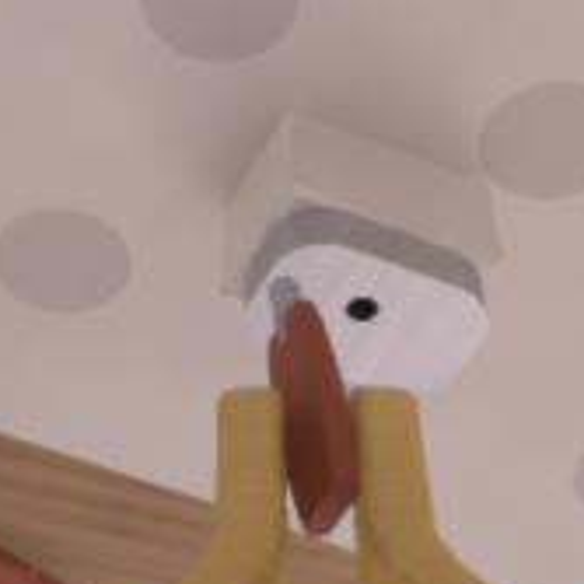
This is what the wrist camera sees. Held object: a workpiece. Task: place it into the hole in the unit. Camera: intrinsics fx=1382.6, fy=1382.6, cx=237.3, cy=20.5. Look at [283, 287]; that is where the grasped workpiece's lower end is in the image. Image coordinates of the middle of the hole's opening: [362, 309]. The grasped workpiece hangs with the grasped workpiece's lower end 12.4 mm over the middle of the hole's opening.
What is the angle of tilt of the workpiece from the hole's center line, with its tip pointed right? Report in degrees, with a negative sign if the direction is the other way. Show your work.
Tip at [283, 287]
30 mm back along its center line: [331, 506]
If it were straight, that would be at [291, 507]
The difference has a component of 39.3 px right
At about 10.4 px/mm, that's 39.3 / 10.4 = 3.8 mm
Its tail end leans asin(3.8 / 30) = 7° that way, so its tip points left
Answer: -7
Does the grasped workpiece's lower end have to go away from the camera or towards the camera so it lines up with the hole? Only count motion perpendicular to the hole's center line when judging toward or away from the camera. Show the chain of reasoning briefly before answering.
Tip at [283, 287], hole at [362, 309]
Gap along the axis ≈ 12.4 mm
Pushed straight in, it lands at [280, 216]
Its miss has a component of 98.3 px towards the camera
Scale that way ≈ 5.96 px/mm
Offset = 98.3 / 5.96 = 16.5 mm
Answer: away
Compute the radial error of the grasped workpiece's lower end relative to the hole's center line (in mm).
19.0 mm
